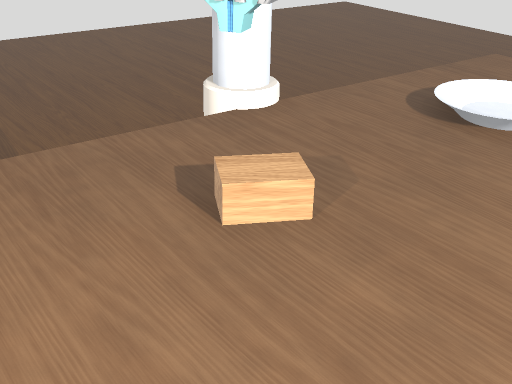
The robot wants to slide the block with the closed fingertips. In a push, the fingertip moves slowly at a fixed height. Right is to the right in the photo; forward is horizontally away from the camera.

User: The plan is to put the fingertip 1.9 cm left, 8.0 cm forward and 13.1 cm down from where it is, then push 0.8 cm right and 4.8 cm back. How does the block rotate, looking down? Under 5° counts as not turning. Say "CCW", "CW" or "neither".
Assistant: CCW
